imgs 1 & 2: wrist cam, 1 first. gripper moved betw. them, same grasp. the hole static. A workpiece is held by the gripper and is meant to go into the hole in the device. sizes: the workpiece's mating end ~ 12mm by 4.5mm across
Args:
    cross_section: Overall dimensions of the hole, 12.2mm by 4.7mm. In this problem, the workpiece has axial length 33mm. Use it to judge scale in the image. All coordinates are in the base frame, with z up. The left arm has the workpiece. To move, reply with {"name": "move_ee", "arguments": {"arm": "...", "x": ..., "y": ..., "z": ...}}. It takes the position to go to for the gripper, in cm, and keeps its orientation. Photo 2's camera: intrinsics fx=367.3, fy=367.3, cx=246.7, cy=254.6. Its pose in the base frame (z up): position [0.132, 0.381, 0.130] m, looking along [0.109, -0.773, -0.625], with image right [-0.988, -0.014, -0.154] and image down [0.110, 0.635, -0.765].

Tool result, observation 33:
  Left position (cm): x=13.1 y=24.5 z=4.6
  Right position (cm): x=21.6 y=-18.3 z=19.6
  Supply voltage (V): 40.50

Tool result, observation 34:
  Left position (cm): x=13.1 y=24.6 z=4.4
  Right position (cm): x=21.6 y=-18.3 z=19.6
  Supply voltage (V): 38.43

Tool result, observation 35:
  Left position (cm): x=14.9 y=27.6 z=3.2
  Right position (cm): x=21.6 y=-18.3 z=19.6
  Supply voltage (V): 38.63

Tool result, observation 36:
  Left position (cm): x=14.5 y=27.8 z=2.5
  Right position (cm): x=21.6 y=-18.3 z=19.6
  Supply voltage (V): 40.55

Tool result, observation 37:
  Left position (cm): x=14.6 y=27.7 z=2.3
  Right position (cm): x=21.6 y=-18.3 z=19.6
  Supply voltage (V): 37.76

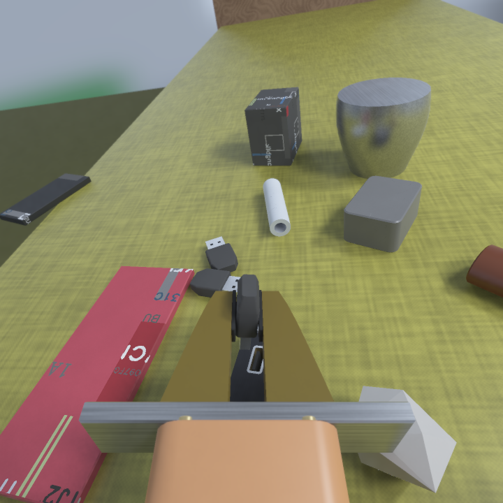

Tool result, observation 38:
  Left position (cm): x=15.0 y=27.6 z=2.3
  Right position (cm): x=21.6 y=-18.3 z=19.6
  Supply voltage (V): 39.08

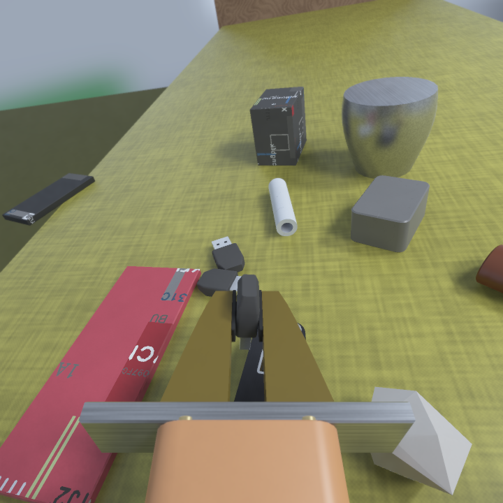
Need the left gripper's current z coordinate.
2.3 cm
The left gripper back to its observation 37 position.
{"name": "move_ee", "arguments": {"arm": "left", "x": 14.6, "y": 27.7, "z": 2.3}}
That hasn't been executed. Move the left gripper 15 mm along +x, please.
{"name": "move_ee", "arguments": {"arm": "left", "x": 16.5, "y": 27.6, "z": 2.3}}
